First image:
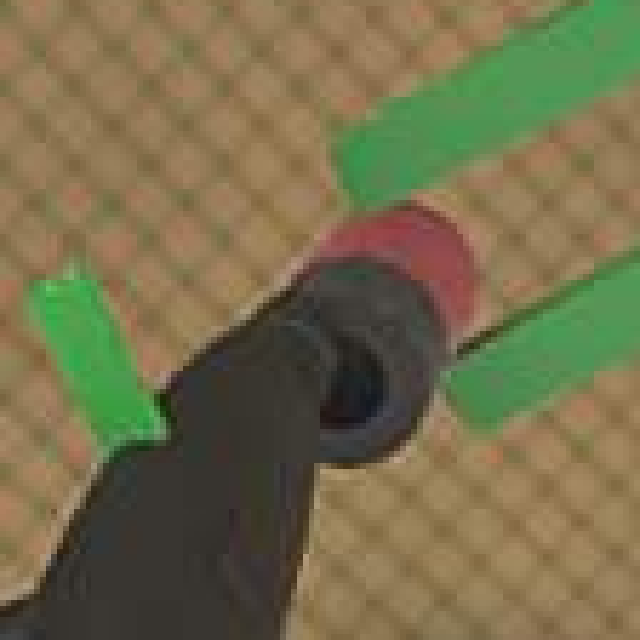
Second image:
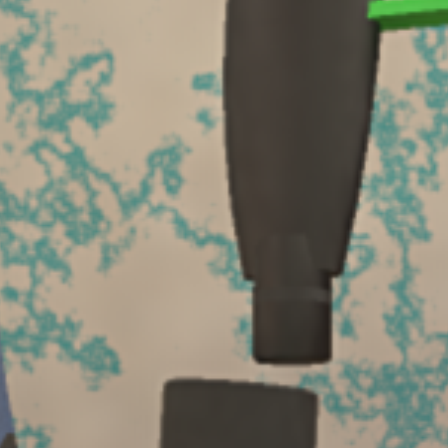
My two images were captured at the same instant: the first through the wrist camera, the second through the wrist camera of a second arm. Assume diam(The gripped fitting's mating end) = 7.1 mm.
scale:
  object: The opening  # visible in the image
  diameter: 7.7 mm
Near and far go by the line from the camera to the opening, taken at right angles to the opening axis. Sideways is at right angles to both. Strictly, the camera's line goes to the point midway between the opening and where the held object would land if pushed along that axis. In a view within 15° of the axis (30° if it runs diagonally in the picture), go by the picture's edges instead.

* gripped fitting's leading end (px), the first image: x=296, y=336
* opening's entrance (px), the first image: x=335, y=381
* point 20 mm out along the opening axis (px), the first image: x=266, y=492
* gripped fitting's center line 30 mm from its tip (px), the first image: x=200, y=542
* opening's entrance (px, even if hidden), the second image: x=241, y=386
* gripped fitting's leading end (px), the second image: x=292, y=361
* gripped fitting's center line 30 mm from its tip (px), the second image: x=300, y=40
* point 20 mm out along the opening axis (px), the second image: x=261, y=166
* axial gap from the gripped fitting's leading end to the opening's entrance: 2.4 mm
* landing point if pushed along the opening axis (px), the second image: x=290, y=389
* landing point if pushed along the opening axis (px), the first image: x=304, y=325
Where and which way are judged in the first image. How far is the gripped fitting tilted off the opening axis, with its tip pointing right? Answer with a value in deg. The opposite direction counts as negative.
-3
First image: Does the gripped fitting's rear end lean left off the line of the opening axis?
no
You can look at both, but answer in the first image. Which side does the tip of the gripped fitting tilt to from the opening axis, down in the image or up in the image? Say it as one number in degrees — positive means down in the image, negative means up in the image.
-4
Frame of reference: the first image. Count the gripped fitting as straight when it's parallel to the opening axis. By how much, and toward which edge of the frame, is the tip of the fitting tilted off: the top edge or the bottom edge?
4° toward the top edge
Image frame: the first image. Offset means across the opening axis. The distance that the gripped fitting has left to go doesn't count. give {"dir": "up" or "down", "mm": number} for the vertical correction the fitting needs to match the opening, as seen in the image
{"dir": "down", "mm": 4.3}
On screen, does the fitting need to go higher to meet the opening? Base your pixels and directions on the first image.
No
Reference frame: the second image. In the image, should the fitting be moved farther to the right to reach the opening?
No
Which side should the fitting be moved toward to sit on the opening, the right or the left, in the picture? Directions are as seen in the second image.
left
